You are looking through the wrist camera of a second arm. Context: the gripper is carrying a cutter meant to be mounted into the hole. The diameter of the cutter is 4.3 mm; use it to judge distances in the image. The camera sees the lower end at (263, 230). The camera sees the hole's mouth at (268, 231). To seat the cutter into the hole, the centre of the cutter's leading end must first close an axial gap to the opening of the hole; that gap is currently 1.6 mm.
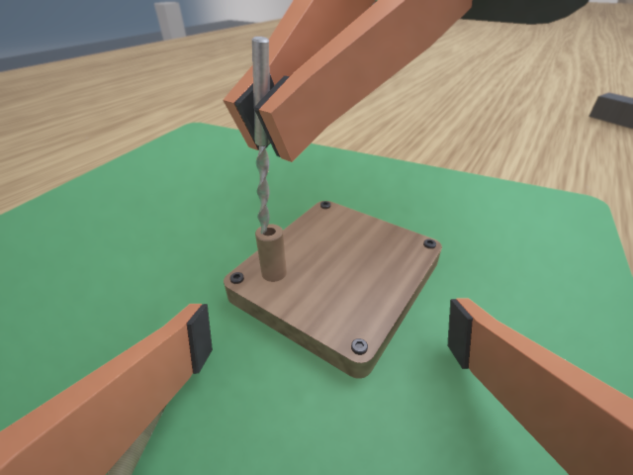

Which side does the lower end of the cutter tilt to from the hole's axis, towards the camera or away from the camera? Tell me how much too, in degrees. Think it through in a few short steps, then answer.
If it were straight, the cutter would be seen about 53° from end-on
It's seen about 49° from end-on
Its top leans 53 - 49 = 4° towards the camera, so its lower end points away from the camera
Answer: 4° away

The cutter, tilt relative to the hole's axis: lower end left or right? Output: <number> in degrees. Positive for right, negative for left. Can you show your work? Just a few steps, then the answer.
Lower end at (263, 230)
50 mm back along its center line: (261, 94)
If it were straight, that would be at (244, 90)
The difference has a component of 16.6 px right
At about 3.61 px/mm, that's 16.6 / 3.61 = 4.6 mm
Its top leans asin(4.6 / 50) = 5° that way, so its lower end points left
Answer: -5

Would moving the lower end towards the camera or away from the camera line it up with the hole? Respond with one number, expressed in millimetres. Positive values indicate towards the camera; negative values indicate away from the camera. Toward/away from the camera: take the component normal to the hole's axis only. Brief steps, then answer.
Lower end at (263, 230), hole at (268, 231)
Gap along the axis ≈ 1.6 mm
Pushed straight in, it lands at (264, 233)
Its miss has a component of 1.6 px towards the camera
Scale that way ≈ 1.61 px/mm
Offset = 1.6 / 1.61 = 1.0 mm
Answer: -1.0
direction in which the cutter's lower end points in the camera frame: [-0.10, 0.74, 0.66]
